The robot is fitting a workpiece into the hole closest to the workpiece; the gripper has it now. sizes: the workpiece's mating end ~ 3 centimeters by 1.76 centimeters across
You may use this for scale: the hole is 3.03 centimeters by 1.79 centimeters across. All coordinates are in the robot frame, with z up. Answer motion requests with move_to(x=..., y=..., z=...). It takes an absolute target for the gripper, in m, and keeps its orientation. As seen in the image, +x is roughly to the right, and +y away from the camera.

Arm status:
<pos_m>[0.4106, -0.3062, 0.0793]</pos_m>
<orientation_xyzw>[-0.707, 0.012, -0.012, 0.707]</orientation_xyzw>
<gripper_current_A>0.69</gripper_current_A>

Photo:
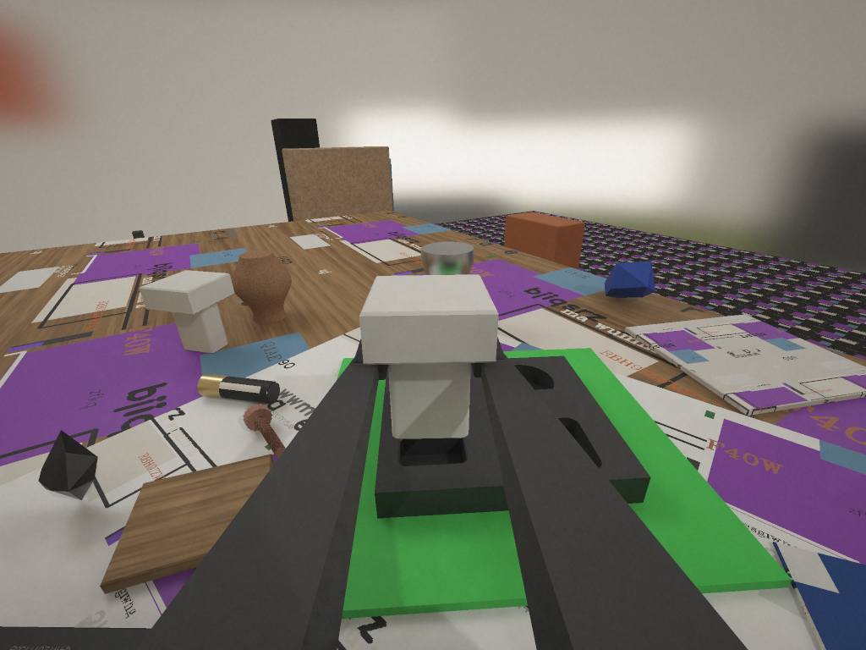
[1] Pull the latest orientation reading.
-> [-0.707, 0.012, -0.012, 0.707]

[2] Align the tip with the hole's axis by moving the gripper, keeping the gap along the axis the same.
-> move_to(x=0.4117, y=-0.2932, z=0.0793)

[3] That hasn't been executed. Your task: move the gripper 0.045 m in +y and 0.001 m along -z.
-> move_to(x=0.4106, y=-0.2612, z=0.0783)
